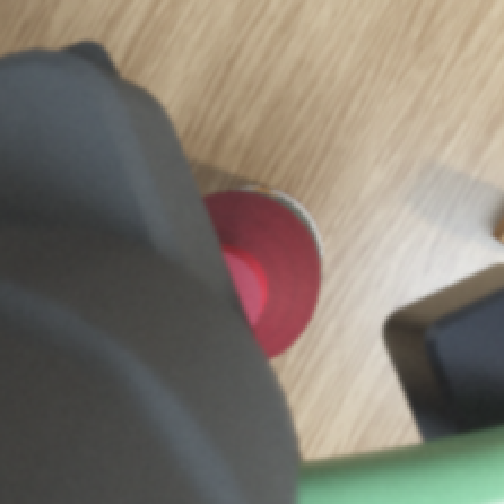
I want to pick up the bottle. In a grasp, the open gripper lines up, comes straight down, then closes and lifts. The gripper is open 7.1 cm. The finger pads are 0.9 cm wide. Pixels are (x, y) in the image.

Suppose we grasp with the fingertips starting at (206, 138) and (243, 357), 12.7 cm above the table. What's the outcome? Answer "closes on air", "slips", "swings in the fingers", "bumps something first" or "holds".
holds
